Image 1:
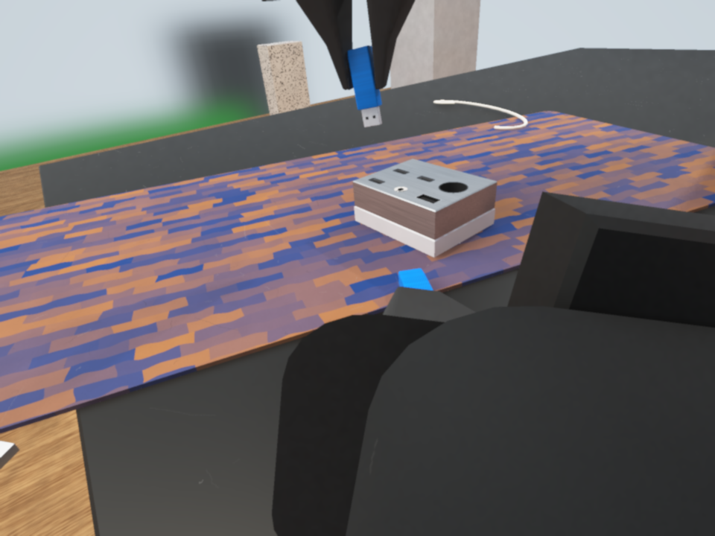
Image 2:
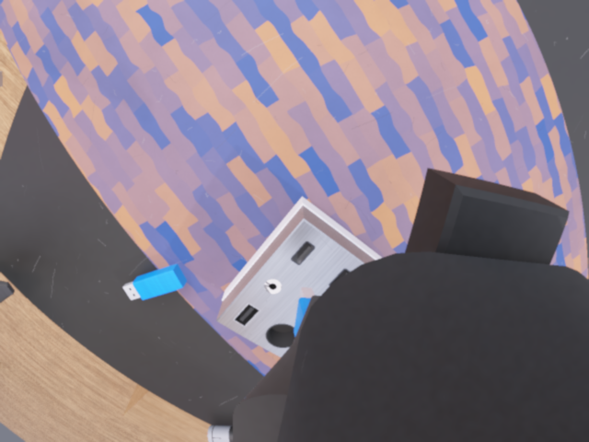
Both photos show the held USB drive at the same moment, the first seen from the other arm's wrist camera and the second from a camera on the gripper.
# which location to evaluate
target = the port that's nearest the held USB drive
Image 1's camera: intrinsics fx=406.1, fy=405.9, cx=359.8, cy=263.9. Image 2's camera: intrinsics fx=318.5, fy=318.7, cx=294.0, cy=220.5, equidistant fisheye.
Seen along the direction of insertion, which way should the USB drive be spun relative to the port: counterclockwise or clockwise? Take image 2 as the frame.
It should be spun clockwise.
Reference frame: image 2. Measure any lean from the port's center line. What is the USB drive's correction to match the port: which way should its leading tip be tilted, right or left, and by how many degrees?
Right, 8 degrees
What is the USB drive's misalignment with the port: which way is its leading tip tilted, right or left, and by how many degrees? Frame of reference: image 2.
Left, 8 degrees
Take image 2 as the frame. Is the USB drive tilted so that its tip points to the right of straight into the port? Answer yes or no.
no
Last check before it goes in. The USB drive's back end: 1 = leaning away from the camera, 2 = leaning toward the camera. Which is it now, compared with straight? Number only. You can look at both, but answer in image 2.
2
